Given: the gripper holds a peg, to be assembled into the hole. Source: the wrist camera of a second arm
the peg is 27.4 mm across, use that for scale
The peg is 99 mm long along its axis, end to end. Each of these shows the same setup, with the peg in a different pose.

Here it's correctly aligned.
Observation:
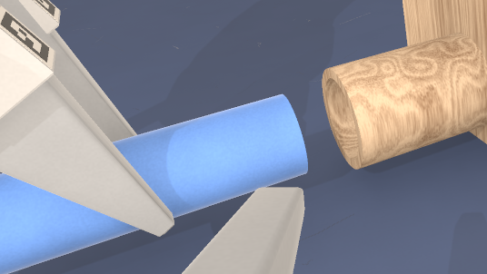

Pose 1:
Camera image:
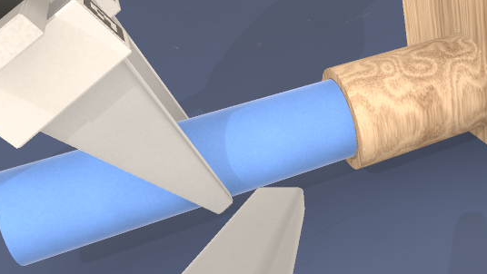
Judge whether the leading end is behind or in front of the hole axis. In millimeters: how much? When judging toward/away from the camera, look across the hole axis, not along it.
0 mm
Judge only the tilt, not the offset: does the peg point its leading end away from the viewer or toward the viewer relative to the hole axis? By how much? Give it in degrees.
0°
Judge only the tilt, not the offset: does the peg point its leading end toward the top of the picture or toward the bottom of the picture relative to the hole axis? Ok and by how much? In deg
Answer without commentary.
0°
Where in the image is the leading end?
x=340, y=117

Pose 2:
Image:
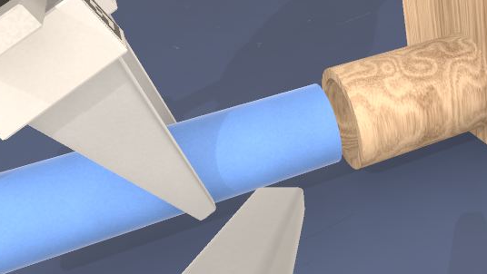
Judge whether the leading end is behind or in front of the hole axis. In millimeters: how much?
0 mm
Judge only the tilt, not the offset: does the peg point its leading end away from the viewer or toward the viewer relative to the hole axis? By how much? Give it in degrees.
0°
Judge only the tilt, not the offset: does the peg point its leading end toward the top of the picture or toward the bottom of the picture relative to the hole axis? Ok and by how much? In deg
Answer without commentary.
0°
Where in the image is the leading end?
x=326, y=122

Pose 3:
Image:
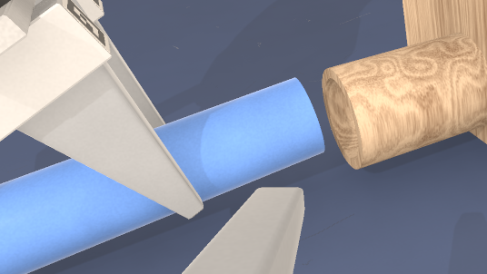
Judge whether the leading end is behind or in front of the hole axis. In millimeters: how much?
behind, 5 mm
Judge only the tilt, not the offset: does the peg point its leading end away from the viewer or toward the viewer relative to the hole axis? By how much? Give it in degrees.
toward, 3°
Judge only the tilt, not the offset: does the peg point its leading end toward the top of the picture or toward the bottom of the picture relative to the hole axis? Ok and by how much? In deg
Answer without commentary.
up, 4°
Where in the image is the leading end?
x=308, y=115

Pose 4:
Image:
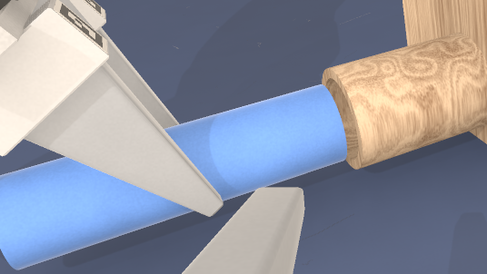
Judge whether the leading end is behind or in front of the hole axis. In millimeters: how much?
behind, 4 mm
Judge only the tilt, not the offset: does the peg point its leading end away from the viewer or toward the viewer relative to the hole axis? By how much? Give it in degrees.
0°
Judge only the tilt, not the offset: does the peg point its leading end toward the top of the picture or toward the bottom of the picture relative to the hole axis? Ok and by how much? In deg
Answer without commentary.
0°
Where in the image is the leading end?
x=331, y=122

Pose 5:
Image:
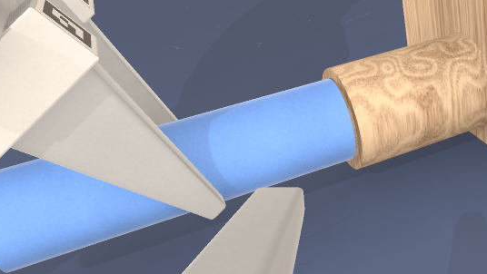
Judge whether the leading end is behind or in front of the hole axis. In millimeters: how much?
in front, 8 mm
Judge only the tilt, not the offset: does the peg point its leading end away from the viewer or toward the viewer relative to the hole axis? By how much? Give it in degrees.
toward, 1°
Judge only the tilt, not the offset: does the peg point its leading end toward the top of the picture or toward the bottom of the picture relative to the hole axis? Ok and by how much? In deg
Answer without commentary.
0°
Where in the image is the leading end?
x=339, y=118

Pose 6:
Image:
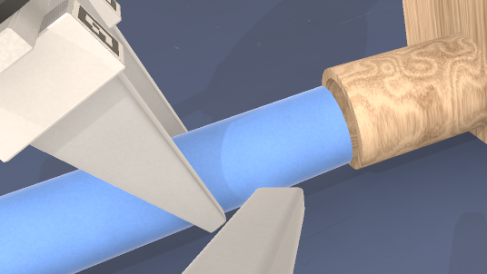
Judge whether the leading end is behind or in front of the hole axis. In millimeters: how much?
in front, 2 mm
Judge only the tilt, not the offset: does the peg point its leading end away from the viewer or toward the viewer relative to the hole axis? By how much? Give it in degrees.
away, 1°
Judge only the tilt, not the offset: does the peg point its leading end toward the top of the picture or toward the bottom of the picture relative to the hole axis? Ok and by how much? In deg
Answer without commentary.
up, 3°
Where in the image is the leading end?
x=334, y=124

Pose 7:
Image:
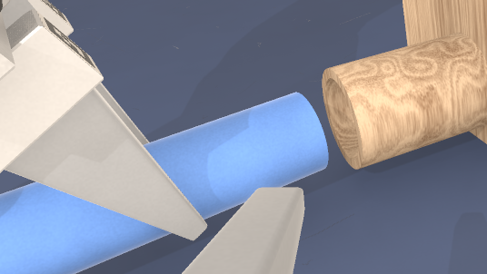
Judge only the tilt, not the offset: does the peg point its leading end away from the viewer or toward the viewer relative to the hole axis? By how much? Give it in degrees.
away, 7°
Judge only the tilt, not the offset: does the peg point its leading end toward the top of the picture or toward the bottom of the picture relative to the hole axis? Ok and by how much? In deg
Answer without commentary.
up, 4°
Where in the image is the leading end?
x=308, y=131
